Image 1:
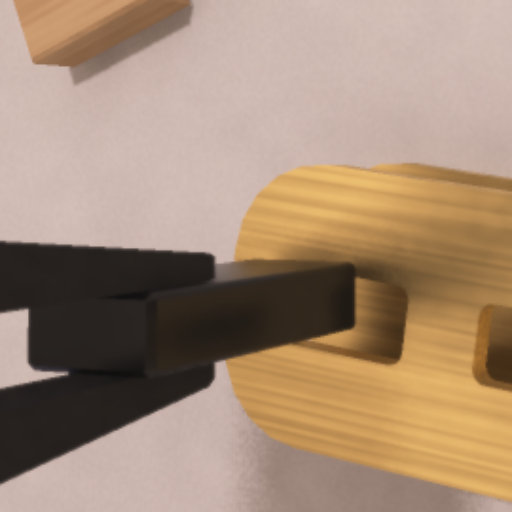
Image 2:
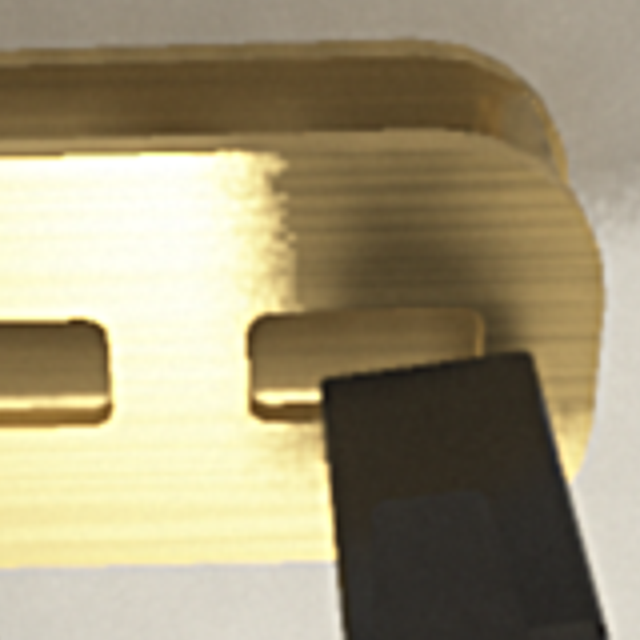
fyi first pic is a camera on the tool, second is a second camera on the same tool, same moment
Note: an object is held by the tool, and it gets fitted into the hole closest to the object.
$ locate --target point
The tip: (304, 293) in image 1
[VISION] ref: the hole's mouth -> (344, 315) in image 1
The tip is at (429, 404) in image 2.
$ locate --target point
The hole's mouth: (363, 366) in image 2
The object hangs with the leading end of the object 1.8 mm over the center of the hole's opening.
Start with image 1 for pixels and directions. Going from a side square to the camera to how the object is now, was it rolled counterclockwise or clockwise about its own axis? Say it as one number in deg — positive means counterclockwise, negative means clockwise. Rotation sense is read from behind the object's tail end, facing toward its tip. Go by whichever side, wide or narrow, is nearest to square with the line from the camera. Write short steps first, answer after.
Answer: Across its tip, its midline runs from (304, 321) to (304, 265)
Square to the camera, that would run from (308, 320) to (300, 265)
So it's rolled about 11° clockwise
Answer: -11
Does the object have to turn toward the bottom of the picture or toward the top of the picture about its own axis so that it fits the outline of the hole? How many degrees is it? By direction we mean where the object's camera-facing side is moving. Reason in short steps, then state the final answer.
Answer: Across its tip, its midline runs from (304, 321) to (304, 265)
Matched to the hole, that would run from (301, 320) to (307, 265)
So it's rolled about 8° toward the top of the picture
Answer: down, 8°
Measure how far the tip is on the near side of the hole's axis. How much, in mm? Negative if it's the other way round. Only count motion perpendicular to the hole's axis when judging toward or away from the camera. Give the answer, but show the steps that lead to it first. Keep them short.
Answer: Image 1: tip at (304, 293), hole at (344, 315)
Image 2: tip at (429, 404), hole at (363, 366)
Let g be the gap along the axis, d the offset away from image 1's camera, and s the offset downward in image 1
s ≈ -3.6 mm
In image 1 it looks 4.0 mm out along the axis: 0.62 g + 0.79 d + 0.02 s = 4.0
In image 2 it looks 4.4 mm across the axis (right is positive): 0.98 d - 0.21 s = 4.4
Solving: g = 1.8 mm, d = 3.7 mm
Answer: -3.7
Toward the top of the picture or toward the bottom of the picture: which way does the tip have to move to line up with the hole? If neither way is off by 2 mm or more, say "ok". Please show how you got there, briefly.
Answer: Tip at (304, 293), hole at (344, 315)
Gap along the axis ≈ 1.8 mm
Pushed straight in, it lands at (314, 291)
Its miss has a component of 29.7 px toward the top of the picture
Scale that way ≈ 8.14 px/mm
Offset = 29.7 / 8.14 = 3.6 mm
Answer: down
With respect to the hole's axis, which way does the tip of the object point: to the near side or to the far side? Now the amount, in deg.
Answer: 0°
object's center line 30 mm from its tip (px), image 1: (89, 332)
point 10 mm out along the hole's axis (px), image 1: (287, 328)
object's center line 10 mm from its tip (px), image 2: (444, 487)
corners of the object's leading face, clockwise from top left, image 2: (326, 379), (524, 352), (530, 428), (337, 454)
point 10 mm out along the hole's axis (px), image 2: (373, 446)
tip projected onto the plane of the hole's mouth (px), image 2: (426, 390)
